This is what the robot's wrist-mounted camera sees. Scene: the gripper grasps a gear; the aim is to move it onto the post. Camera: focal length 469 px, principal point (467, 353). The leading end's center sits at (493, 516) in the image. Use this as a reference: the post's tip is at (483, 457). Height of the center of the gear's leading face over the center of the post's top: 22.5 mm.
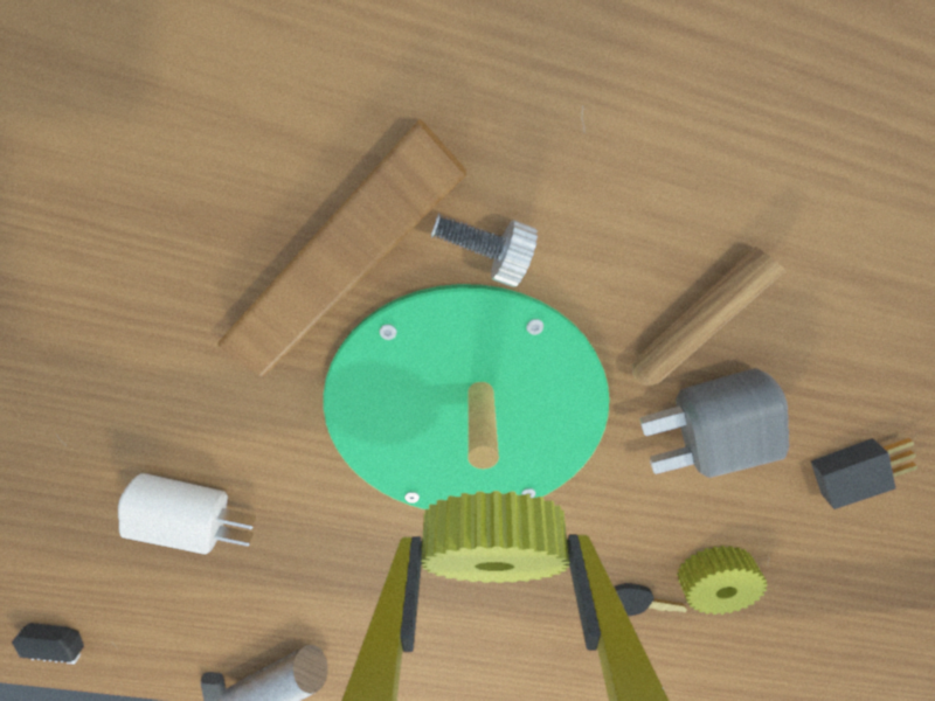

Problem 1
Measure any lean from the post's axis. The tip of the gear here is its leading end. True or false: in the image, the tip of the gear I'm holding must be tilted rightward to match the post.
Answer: False
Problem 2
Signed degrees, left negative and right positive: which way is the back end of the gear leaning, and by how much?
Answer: -2°
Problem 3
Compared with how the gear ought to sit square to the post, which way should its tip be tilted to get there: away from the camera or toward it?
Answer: Away from the camera
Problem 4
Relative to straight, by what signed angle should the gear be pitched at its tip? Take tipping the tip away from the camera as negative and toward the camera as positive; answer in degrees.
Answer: -21°
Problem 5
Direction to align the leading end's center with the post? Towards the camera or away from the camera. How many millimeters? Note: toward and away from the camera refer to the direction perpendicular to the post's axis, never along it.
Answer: 0.7 mm towards
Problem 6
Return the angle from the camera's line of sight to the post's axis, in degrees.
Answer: 44
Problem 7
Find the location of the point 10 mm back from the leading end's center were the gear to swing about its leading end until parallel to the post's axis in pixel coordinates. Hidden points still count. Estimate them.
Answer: (495, 547)
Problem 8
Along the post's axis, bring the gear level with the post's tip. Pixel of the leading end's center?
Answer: (490, 459)
